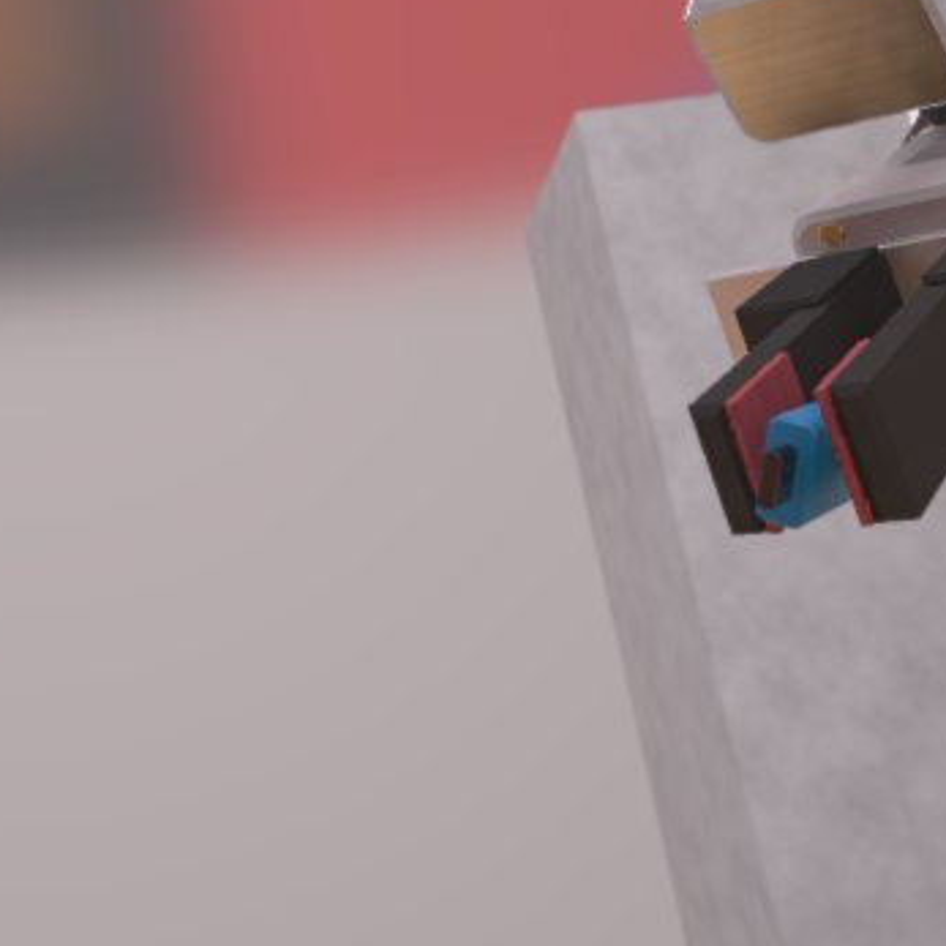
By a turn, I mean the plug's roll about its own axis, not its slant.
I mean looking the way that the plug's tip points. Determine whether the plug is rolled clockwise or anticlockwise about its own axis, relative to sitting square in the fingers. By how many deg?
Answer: Anticlockwise, 24 degrees
